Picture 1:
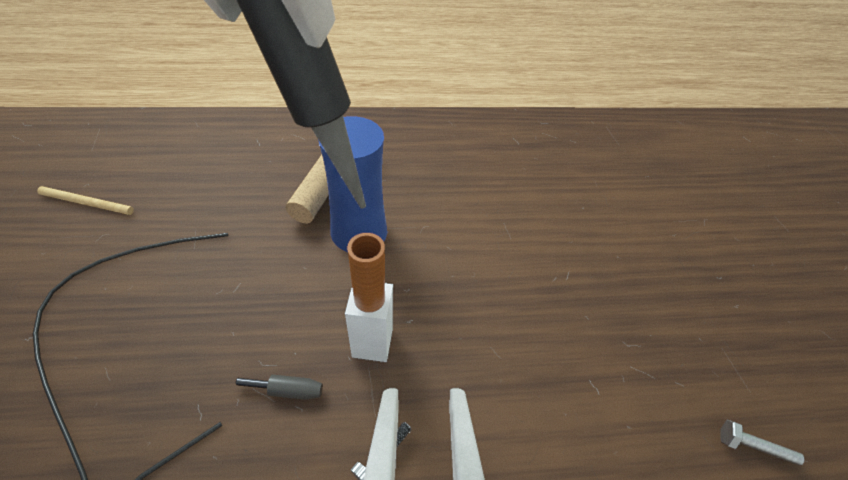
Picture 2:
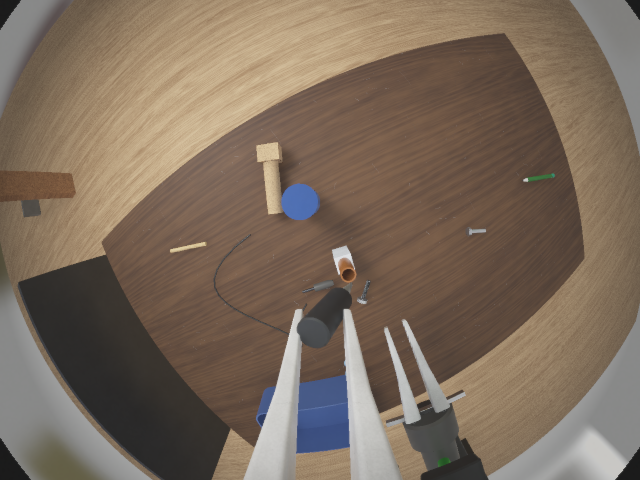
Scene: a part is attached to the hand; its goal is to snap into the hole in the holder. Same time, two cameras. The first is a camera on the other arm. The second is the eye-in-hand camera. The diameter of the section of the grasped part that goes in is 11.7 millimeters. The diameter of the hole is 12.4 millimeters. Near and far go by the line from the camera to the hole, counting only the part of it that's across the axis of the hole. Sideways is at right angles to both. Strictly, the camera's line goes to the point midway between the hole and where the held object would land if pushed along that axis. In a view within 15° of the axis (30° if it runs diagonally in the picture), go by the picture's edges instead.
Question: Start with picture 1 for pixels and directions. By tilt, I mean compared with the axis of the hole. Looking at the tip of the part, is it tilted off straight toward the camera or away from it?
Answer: Toward

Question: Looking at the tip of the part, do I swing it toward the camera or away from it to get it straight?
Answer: Away

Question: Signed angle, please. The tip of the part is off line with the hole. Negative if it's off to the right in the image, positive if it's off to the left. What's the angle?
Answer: -16°
